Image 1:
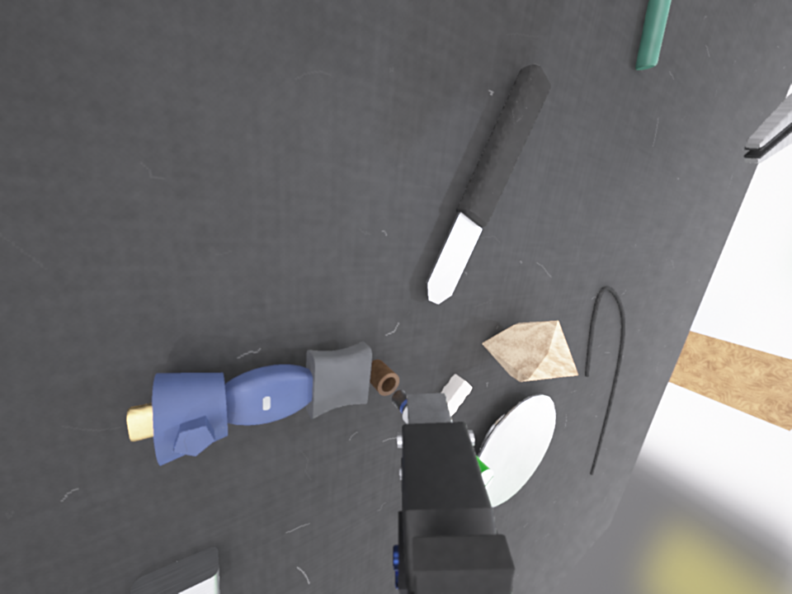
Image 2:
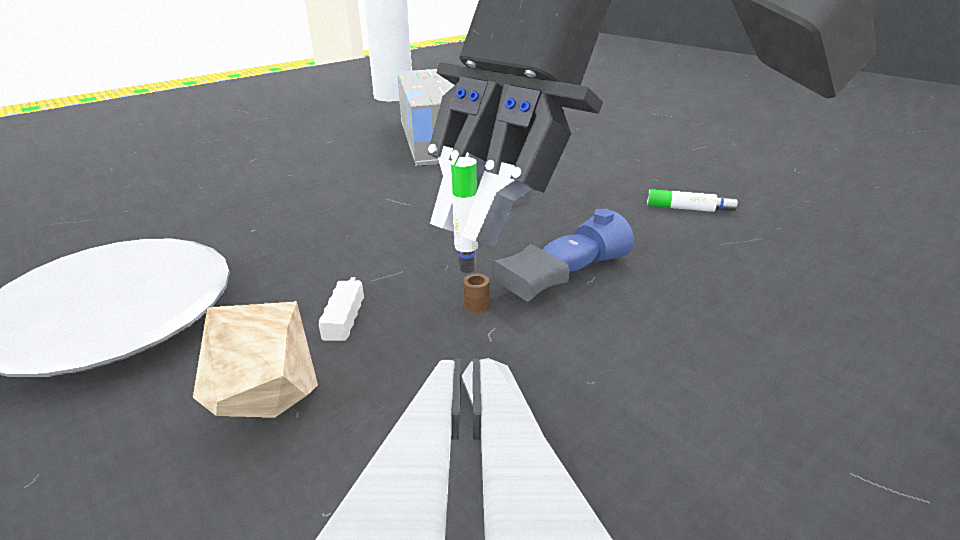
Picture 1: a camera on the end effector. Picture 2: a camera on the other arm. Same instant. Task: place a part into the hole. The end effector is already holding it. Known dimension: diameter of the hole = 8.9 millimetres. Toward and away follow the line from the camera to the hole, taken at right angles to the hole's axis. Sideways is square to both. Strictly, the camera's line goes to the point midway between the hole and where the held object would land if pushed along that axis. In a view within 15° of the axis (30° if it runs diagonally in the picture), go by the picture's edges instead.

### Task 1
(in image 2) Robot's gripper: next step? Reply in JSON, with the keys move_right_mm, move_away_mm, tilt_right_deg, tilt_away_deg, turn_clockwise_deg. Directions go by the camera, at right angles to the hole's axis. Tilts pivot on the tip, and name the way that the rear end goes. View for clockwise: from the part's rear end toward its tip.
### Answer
{"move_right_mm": 4.4, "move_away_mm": -1.9, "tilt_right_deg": 0, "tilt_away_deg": 0, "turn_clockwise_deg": 0}
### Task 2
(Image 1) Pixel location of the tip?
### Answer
[397, 396]
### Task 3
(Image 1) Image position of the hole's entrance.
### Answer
[388, 384]
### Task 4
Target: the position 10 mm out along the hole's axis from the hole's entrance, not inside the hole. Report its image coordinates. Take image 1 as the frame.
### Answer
[399, 394]
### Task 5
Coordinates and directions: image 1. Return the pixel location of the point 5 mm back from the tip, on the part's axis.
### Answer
[403, 401]
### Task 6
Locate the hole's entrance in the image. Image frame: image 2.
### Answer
[476, 280]
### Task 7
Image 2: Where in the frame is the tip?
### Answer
[467, 268]
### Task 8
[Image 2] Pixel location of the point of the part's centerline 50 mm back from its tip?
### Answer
[464, 177]
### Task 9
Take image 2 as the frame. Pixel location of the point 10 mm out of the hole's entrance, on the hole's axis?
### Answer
[475, 263]
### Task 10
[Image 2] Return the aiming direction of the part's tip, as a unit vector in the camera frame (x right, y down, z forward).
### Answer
[0.02, 0.85, 0.53]
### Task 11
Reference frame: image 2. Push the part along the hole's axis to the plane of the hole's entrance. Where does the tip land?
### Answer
[467, 278]
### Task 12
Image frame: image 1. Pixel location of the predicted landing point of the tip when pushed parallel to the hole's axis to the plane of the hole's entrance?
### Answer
[391, 390]
